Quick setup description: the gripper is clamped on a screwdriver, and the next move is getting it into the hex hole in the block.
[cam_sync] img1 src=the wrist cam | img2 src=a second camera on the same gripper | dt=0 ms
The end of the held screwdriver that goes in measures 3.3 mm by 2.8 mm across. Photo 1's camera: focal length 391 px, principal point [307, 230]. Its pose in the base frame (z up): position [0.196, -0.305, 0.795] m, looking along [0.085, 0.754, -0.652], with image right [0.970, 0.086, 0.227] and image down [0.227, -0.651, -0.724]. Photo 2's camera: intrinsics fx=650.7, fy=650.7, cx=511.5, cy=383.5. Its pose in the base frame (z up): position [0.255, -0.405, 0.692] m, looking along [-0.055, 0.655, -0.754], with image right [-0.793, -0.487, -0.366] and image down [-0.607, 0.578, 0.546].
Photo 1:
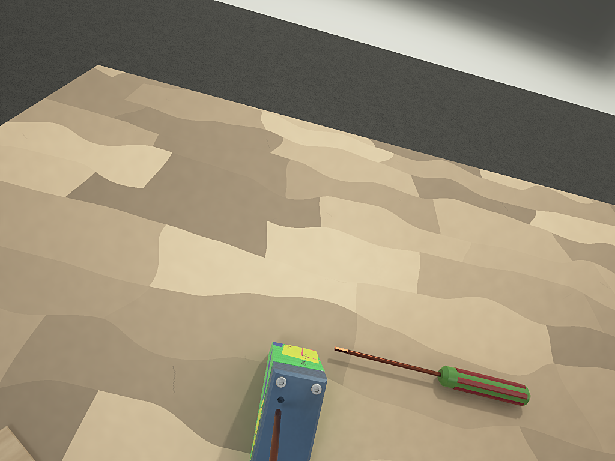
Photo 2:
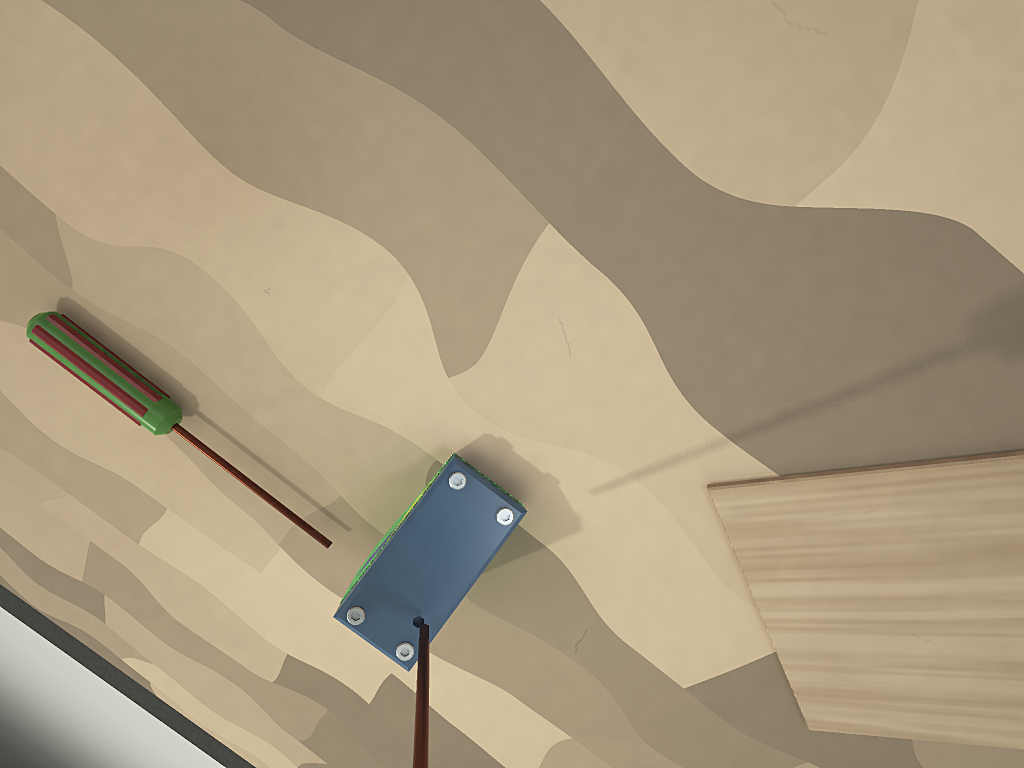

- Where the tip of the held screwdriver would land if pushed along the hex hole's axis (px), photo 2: [425, 617]
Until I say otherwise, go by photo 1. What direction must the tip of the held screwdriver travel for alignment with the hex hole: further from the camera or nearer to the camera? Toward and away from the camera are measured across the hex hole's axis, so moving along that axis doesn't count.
Nearer
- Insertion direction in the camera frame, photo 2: [-0.10, 0.04, 0.99]
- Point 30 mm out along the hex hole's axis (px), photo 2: [413, 657]
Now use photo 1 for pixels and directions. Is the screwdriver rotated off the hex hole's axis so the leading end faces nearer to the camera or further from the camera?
Further
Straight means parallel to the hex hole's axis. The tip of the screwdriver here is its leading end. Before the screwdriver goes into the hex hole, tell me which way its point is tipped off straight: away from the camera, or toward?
Away
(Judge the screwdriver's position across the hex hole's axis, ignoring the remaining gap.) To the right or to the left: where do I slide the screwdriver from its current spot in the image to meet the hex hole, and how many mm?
To the right, 1.7 mm
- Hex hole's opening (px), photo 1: [280, 399]
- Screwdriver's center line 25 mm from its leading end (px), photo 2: [423, 667]
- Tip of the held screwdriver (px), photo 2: [424, 628]
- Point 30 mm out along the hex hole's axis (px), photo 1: [282, 425]
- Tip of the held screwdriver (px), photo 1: [278, 411]
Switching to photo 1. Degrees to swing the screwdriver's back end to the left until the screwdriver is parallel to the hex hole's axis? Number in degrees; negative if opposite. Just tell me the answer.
-3
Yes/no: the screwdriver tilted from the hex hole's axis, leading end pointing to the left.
No
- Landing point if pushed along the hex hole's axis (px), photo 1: [277, 403]
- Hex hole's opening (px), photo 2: [418, 621]
